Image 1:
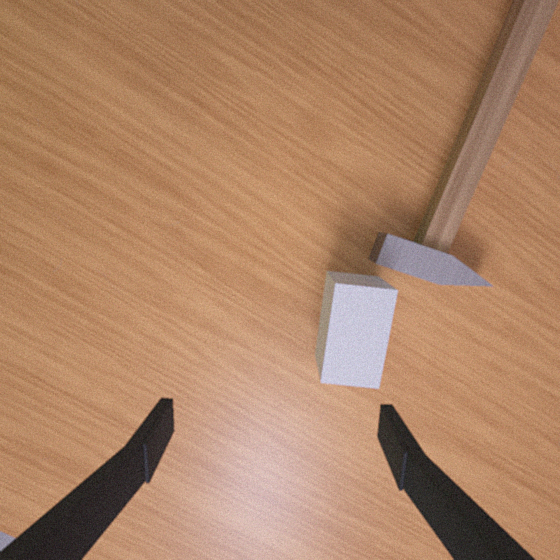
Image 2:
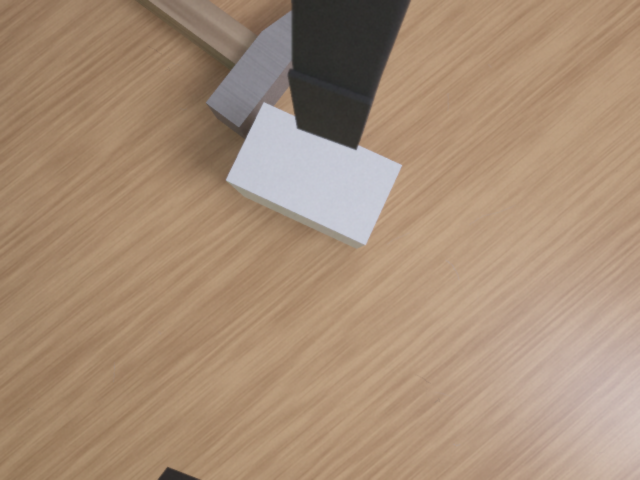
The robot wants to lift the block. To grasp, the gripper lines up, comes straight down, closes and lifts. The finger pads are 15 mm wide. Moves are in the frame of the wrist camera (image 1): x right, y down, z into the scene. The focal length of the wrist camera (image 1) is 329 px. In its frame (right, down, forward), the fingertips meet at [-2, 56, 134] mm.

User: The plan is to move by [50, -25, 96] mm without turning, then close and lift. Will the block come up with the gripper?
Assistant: Yes.
